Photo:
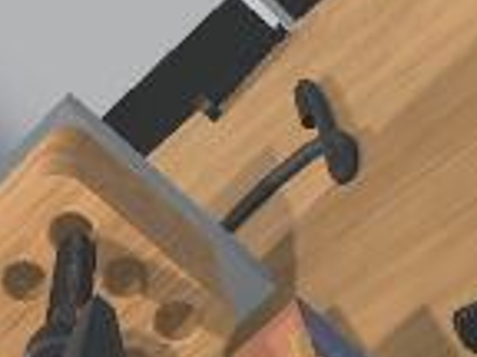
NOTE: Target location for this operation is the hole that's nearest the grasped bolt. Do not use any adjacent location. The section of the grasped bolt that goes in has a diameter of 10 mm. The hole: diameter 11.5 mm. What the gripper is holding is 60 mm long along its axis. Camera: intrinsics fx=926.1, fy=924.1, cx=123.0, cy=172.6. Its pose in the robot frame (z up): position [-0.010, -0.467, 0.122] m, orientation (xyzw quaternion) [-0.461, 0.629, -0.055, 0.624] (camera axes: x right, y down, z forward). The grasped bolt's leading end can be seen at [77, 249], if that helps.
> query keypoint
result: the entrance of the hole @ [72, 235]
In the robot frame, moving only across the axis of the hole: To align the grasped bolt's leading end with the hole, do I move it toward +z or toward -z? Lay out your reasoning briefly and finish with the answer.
Move to the right ≈ -1.5 mm, along [0.17, -0.55, -0.82]
Move away from the viewer ≈ -1.6 mm, along [-0.24, 0.78, -0.58]
z: -1.5 × -0.82 + -1.6 × -0.58 = 2.2 mm
Answer: +z

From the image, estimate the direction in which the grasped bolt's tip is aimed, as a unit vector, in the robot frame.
[0.95, 0.30, 0.00]

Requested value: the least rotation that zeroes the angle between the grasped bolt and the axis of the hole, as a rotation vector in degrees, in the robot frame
[0, 0, 0]

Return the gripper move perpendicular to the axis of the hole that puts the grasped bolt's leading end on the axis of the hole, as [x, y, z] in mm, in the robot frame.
[0.1, -0.4, 2.2]

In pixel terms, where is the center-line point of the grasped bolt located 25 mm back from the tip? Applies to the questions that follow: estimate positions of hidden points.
[71, 293]

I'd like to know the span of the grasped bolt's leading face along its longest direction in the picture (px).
38 px

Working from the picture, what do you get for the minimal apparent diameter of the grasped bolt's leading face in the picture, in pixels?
35 px

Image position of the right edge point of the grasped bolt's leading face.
[96, 252]

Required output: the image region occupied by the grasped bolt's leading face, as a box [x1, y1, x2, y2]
[58, 232, 96, 267]

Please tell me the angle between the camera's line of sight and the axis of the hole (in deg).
23°

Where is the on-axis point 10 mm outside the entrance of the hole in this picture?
[70, 250]

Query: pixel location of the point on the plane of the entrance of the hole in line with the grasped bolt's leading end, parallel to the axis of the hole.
[78, 241]

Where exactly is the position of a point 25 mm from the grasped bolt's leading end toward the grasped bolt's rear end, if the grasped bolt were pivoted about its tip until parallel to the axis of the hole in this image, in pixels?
[71, 293]
